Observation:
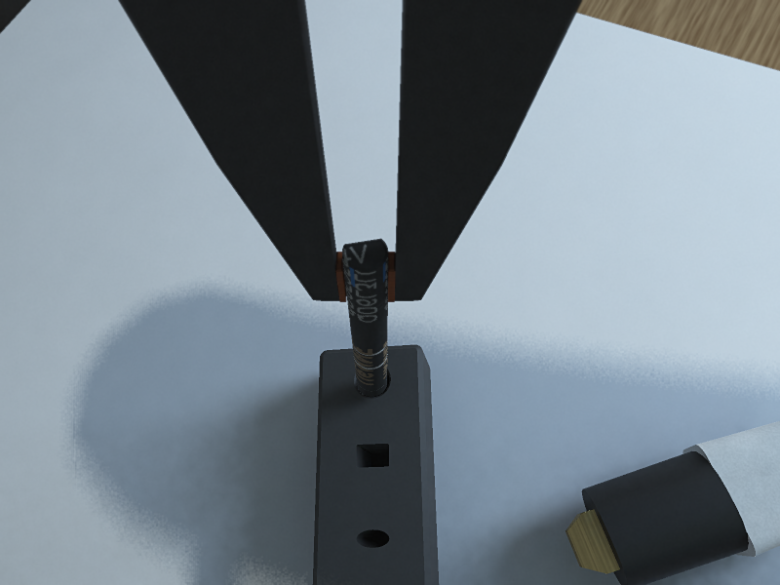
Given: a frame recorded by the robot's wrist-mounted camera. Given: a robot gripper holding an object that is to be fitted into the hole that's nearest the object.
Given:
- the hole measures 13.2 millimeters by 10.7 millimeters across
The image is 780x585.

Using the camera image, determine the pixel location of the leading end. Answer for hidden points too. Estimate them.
[371, 382]
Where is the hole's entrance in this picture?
[372, 379]
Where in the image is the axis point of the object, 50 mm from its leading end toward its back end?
[368, 324]
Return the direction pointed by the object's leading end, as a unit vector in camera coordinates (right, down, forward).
[-0.01, 0.49, 0.87]
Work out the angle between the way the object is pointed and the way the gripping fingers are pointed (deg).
0°
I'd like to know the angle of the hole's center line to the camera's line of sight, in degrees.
17°
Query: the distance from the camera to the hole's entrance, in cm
23.2 cm
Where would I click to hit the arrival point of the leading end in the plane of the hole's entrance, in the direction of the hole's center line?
[373, 384]
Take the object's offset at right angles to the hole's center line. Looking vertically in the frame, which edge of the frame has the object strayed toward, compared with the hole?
The bottom edge
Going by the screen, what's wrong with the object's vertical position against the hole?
It's low
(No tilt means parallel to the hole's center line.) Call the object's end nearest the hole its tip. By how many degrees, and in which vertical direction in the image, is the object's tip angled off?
8° down
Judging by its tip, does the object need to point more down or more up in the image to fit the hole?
up
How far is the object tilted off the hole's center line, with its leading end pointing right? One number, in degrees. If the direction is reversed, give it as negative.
-10
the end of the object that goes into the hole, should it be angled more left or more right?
right
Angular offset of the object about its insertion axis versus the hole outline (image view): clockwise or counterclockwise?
counterclockwise
